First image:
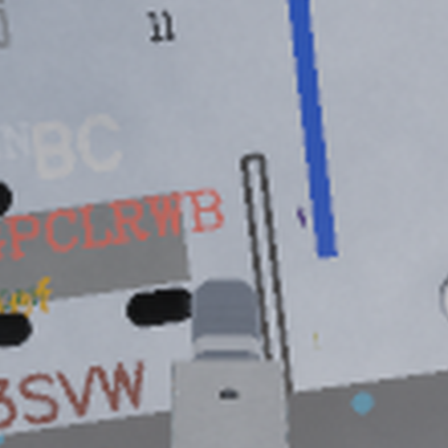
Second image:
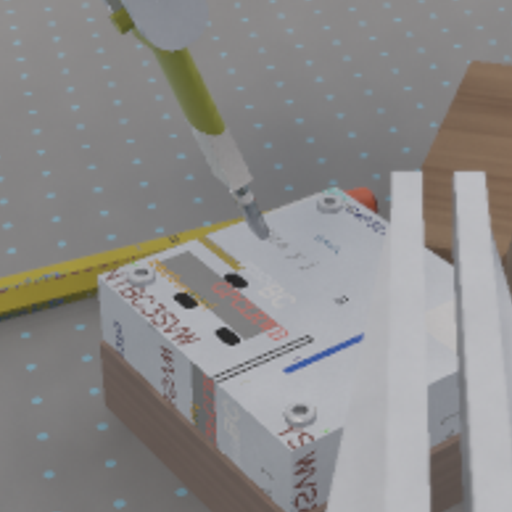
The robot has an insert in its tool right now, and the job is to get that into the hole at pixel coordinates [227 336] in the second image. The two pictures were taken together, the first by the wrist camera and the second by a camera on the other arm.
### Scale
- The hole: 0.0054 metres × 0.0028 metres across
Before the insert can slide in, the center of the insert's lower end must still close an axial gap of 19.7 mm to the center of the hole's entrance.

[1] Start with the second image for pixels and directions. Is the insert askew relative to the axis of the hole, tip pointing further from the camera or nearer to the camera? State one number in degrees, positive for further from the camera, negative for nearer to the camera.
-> 6

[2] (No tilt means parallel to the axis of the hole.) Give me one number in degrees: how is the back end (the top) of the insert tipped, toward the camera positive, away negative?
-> +6°

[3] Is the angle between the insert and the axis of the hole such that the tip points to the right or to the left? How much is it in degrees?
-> 20° right

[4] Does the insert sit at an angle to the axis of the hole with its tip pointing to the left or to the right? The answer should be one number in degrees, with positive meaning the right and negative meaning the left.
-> 20

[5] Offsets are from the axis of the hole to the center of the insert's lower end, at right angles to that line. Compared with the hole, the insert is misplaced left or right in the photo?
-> Right

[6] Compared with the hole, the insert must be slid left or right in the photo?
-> Left

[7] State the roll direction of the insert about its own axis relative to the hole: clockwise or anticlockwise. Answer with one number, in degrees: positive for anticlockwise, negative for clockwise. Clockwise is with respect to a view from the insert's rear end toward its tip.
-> -7

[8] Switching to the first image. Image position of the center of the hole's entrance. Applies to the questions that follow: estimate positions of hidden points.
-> (160, 307)

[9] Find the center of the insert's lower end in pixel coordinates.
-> (224, 289)

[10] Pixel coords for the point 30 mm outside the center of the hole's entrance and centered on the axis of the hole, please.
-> (191, 394)

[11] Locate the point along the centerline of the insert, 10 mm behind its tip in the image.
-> (227, 367)

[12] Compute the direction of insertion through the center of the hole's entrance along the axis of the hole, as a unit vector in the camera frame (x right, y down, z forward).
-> [-0.07, -0.30, 0.95]

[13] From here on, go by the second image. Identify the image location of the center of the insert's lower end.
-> (261, 234)

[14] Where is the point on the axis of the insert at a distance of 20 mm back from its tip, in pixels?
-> (212, 135)

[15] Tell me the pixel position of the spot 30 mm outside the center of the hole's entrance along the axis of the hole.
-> (221, 176)

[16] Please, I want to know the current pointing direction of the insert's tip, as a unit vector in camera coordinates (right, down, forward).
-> [0.31, 0.75, 0.58]

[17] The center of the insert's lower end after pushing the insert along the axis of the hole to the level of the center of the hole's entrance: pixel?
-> (264, 337)

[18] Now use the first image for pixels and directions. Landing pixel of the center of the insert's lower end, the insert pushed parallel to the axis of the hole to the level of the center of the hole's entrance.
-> (200, 241)

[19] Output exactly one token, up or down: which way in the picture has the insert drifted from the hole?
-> up

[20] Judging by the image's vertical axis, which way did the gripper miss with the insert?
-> Up
